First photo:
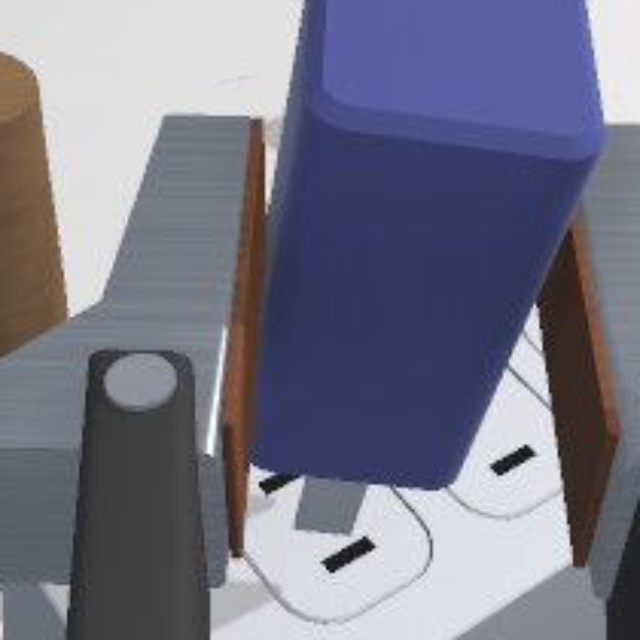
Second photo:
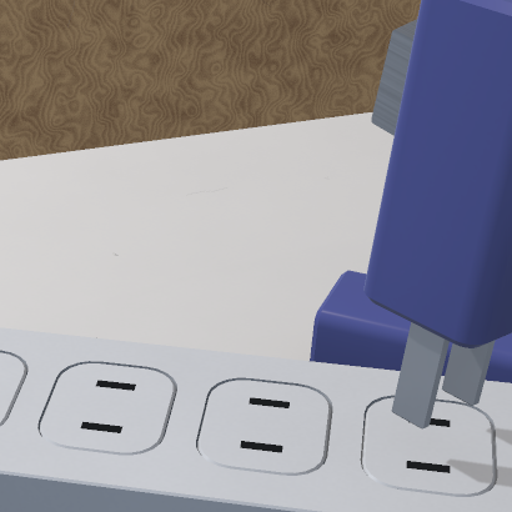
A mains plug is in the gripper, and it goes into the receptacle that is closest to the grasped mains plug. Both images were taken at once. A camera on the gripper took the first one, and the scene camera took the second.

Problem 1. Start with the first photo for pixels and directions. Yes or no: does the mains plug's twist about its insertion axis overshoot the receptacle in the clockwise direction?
Yes
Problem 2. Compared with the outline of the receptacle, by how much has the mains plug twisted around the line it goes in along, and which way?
Clockwise, 39°.
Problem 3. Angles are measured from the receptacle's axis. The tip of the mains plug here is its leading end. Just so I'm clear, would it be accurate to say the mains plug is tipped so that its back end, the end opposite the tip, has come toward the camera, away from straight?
Yes
